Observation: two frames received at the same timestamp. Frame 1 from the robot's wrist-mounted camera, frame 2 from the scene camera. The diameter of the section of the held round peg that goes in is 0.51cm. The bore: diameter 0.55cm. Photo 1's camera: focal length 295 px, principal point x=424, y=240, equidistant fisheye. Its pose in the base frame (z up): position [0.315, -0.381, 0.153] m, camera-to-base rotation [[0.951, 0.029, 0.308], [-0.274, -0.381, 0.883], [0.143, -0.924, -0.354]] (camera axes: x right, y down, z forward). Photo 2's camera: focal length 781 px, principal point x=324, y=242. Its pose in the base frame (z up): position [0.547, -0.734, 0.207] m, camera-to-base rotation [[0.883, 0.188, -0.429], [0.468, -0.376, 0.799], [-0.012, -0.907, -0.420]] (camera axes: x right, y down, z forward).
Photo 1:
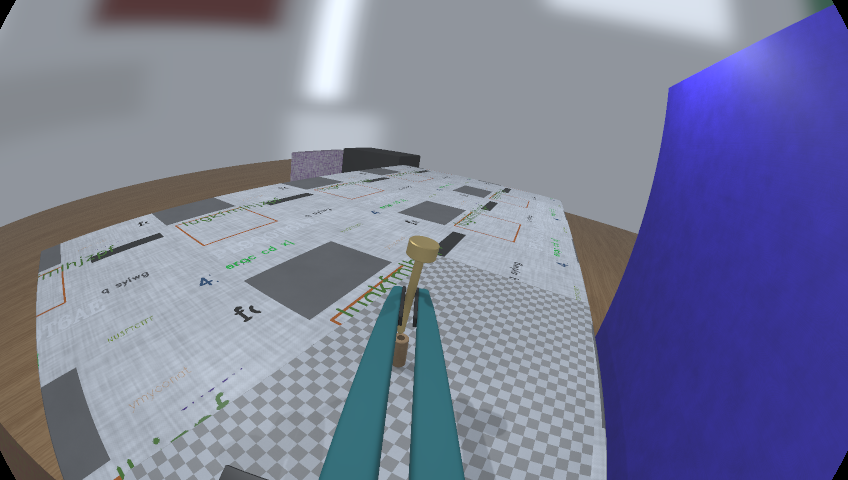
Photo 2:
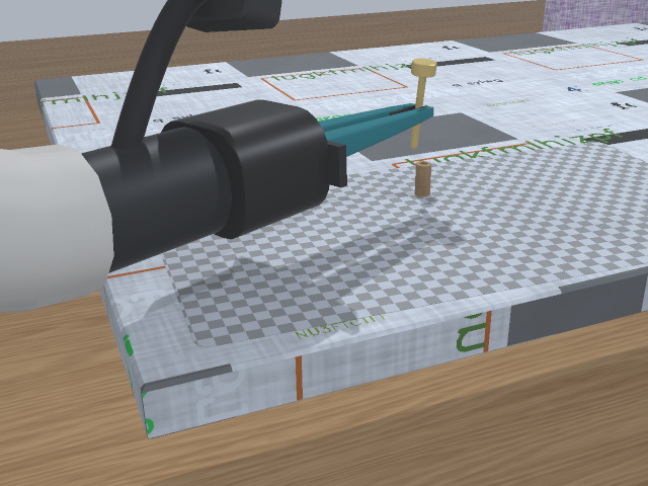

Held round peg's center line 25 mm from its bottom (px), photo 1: x=408, y=301
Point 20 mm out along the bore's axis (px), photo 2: x=424, y=136
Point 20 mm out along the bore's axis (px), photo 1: x=404, y=313
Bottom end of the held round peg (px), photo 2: x=413, y=150
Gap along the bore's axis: 12.1 mm
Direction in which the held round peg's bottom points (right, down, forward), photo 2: [-0.06, 0.87, 0.48]
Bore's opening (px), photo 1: x=401, y=337

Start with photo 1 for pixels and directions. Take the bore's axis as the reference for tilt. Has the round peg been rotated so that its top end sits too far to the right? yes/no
yes
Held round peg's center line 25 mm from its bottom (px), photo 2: x=417, y=116
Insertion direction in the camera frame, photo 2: [0.01, 0.91, 0.42]
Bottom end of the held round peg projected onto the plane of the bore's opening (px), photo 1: x=397, y=348

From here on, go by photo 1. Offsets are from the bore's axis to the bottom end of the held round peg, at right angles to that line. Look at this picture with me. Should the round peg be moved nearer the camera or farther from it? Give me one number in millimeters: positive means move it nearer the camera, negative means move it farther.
-10.9 mm
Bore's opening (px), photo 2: x=423, y=163
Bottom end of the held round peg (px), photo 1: x=399, y=333
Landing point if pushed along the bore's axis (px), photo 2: x=412, y=166
